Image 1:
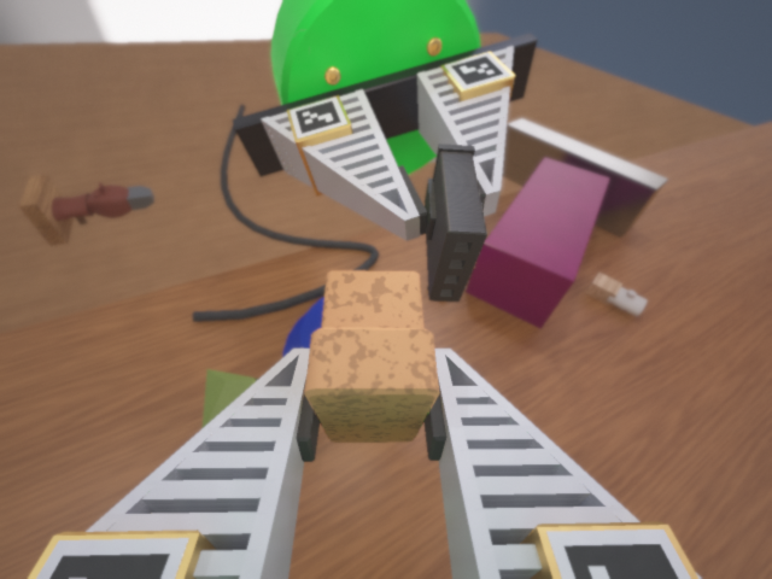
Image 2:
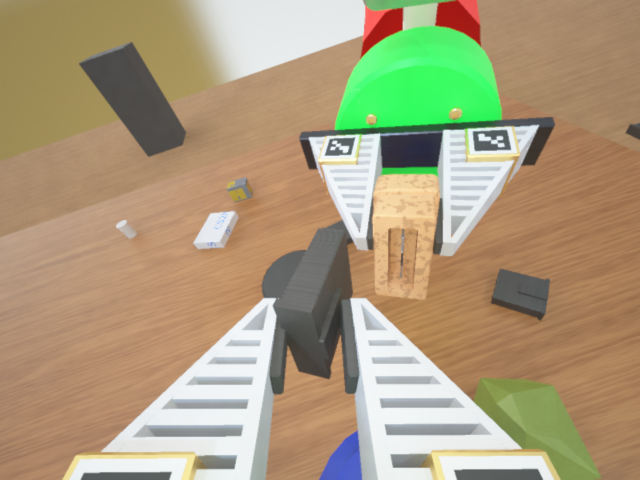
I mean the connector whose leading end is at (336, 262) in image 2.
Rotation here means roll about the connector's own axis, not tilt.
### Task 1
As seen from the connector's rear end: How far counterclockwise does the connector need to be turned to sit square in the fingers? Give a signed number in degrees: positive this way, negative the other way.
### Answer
-10
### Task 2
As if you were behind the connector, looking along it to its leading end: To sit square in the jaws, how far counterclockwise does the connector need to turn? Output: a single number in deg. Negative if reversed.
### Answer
-10
